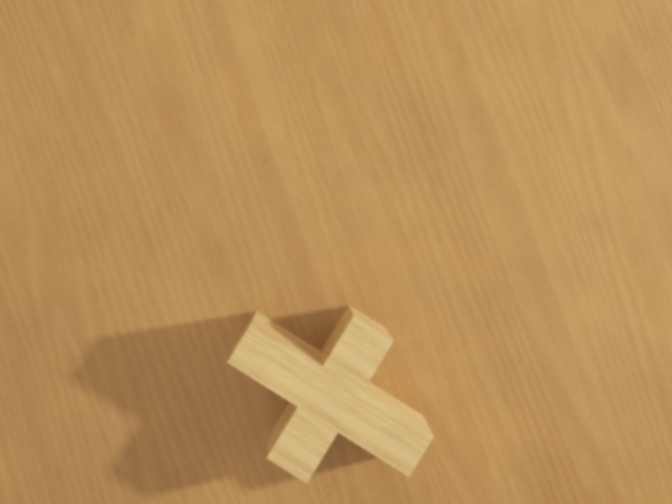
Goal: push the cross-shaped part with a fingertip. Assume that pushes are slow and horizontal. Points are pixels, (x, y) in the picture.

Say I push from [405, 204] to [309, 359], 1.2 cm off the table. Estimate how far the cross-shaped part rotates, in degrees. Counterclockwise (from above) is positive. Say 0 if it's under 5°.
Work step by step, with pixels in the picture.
In the picture, it goes mostly down.
The center of mass is at [329, 389].
The push's line passes left of the center of mass.
Pushing down, left of the center of mass, turns it counterclockwise.
Answer: 23
